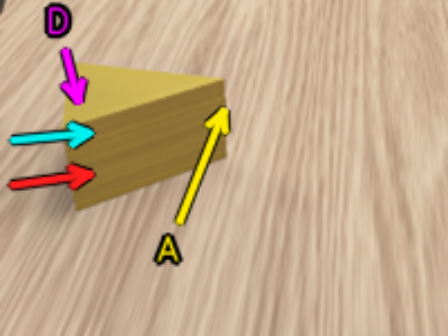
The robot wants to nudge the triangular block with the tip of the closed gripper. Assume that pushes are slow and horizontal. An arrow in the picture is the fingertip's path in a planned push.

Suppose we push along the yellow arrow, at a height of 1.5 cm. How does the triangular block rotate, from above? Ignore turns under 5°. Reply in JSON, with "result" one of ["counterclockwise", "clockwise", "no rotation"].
{"result": "counterclockwise"}
